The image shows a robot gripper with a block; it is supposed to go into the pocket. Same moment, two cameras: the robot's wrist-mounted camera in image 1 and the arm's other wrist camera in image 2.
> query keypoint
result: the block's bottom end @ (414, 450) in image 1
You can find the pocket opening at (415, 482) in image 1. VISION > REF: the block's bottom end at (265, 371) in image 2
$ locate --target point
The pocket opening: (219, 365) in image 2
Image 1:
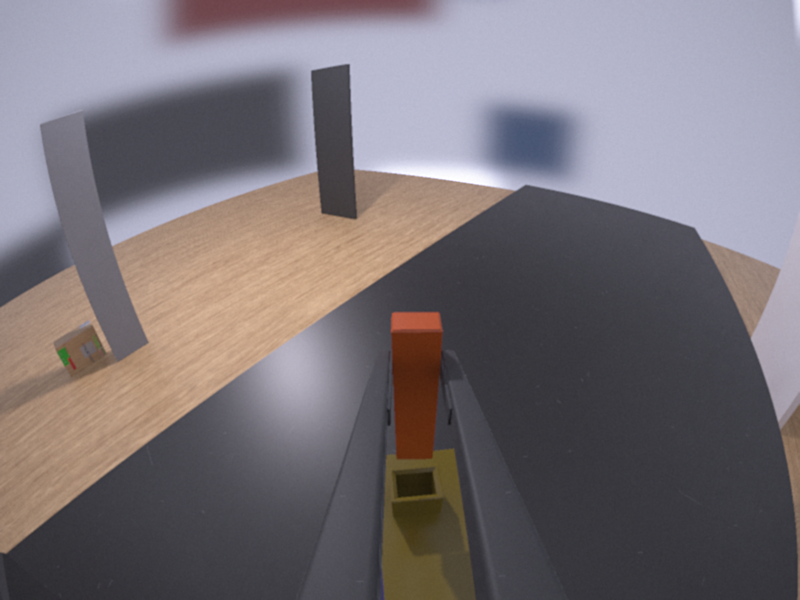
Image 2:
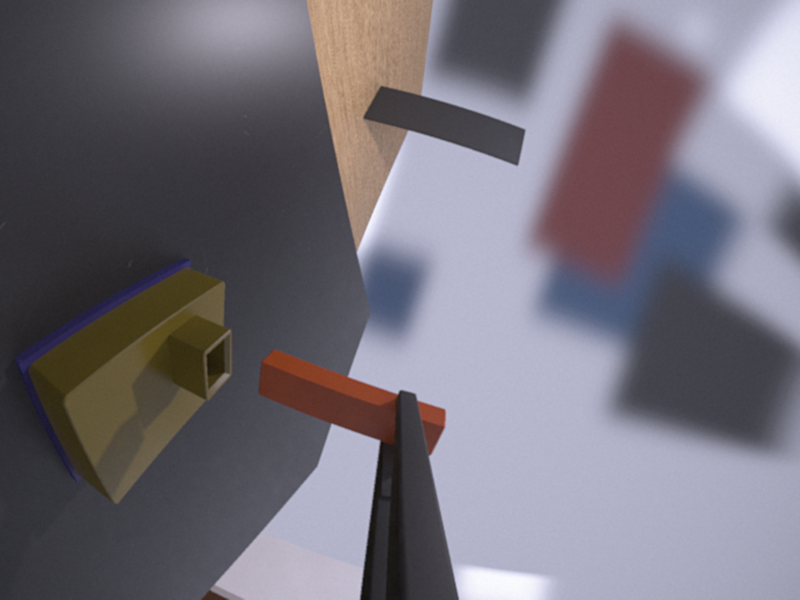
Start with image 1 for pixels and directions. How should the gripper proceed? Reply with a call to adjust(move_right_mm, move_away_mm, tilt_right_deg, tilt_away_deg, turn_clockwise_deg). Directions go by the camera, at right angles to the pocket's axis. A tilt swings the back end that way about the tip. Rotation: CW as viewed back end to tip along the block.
adjust(1.2, -7.8, 0, 0, -5)
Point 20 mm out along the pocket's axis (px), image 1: (416, 462)
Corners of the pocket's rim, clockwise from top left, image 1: (395, 473), (432, 469), (436, 492), (397, 496)
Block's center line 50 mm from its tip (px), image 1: (415, 375)
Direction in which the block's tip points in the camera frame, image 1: [0.01, 0.85, 0.53]
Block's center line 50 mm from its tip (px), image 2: (378, 414)
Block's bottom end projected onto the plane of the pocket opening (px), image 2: (228, 355)
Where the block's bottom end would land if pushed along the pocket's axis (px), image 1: (413, 470)
